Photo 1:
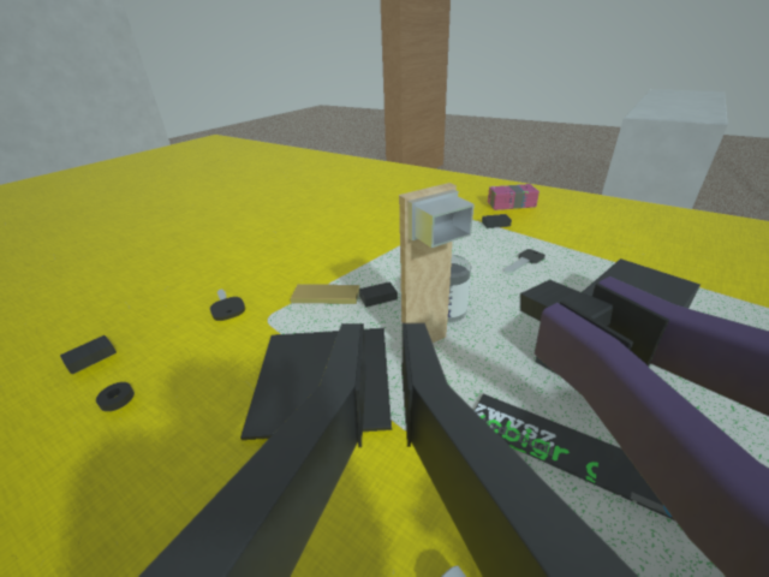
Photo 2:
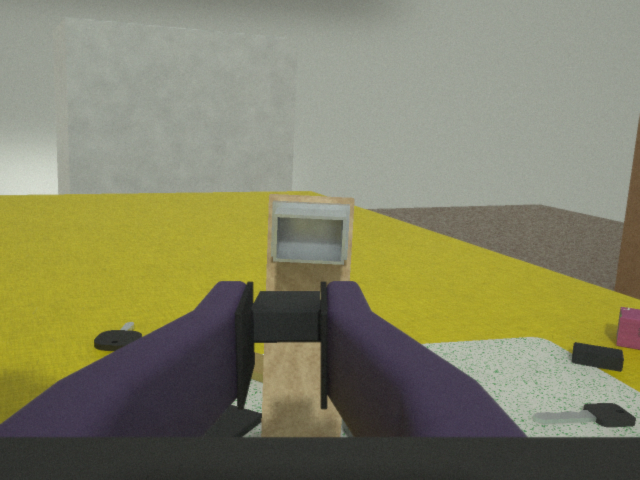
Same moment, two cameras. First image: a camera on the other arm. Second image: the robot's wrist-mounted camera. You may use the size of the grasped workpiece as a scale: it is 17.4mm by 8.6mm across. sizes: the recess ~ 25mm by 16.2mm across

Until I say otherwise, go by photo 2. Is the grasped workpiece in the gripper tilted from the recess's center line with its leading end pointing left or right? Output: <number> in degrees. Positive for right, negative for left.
0
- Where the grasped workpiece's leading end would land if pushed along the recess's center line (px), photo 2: (297, 256)
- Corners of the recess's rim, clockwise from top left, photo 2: (277, 217), (343, 220), (340, 261), (276, 258)
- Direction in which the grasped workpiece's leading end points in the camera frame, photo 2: [-0.01, -0.08, 1.00]
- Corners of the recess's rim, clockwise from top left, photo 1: (434, 217), (472, 206), (469, 234), (433, 245)
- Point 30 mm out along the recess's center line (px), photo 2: (308, 257)
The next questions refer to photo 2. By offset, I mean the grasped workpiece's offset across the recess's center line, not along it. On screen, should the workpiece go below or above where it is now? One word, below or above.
above
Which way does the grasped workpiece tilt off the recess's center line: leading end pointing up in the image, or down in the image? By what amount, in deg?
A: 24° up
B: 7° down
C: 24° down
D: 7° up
B
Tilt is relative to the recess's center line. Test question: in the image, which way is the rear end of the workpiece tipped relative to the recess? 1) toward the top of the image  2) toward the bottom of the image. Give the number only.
1
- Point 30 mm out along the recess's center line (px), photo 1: (491, 247)
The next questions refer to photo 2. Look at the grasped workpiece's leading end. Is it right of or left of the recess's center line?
Left
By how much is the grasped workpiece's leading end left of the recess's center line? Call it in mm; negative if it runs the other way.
4.8
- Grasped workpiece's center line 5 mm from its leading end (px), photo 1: (542, 298)
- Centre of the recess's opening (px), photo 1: (452, 226)
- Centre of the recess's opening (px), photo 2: (309, 239)
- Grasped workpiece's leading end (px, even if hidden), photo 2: (290, 305)
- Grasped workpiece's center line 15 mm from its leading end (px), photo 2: (288, 314)
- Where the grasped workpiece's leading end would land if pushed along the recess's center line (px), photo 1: (445, 239)
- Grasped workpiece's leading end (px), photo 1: (533, 294)
